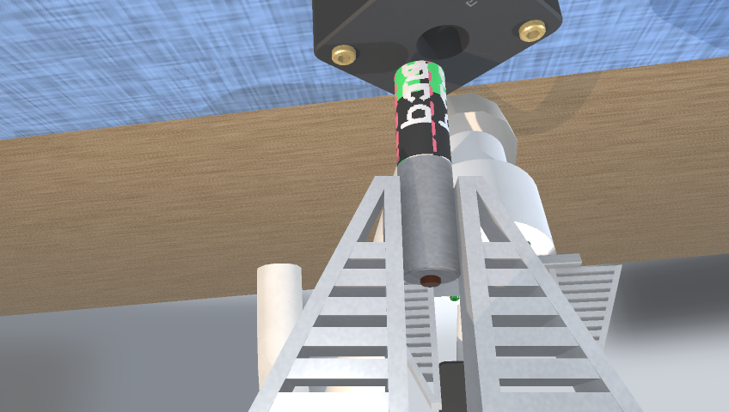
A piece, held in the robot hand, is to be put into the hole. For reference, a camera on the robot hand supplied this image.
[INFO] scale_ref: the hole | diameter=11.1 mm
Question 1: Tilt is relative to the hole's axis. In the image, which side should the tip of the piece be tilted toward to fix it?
Left
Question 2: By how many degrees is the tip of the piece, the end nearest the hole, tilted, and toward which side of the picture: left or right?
3° to the right
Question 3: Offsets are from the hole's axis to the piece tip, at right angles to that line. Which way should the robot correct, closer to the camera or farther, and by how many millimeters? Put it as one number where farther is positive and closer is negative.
-2.6 mm
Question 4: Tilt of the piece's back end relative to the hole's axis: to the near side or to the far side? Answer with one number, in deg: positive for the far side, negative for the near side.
-5
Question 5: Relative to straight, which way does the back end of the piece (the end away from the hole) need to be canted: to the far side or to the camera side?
Far side
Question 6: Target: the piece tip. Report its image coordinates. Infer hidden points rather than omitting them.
x=419, y=75
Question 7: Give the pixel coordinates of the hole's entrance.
x=442, y=43
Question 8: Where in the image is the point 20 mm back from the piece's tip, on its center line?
x=423, y=158
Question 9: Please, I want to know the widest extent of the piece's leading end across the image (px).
48 px
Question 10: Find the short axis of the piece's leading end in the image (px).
31 px
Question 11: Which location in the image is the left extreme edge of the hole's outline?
x=416, y=47
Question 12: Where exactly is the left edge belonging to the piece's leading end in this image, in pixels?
x=395, y=79
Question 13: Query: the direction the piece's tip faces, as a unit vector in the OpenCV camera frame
[0.00, -0.91, 0.42]
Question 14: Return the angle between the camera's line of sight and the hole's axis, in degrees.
53°
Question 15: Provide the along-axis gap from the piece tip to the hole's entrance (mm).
5.2 mm
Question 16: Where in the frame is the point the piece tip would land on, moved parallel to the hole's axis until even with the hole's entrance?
x=416, y=55
